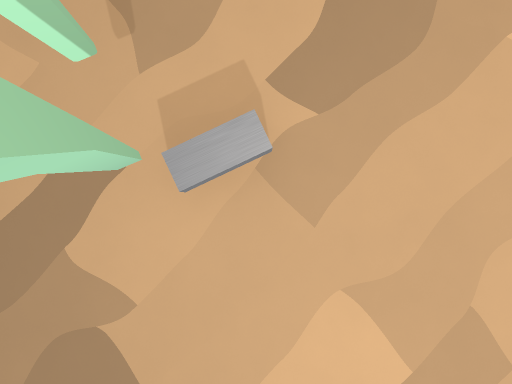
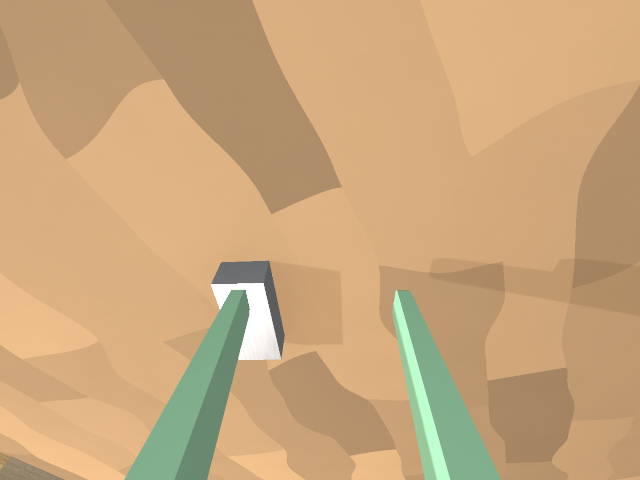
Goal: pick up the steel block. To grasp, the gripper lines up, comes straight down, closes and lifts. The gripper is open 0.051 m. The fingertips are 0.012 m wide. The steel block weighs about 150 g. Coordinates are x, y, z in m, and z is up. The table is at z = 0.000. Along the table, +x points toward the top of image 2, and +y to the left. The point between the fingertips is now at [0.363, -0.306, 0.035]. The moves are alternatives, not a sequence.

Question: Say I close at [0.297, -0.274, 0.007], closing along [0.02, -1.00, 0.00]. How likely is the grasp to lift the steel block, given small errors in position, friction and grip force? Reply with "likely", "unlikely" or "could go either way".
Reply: likely

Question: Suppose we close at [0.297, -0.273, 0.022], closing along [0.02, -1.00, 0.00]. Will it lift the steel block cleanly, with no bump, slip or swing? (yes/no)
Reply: no

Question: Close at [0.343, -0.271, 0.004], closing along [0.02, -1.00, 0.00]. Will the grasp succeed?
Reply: Yes

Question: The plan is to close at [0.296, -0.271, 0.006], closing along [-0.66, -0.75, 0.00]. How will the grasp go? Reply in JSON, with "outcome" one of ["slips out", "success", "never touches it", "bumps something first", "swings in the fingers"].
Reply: {"outcome": "slips out"}

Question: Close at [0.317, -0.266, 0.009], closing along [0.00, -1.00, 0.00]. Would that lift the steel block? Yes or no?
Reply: Yes

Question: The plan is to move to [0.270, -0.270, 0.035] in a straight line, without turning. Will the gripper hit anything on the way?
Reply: No.
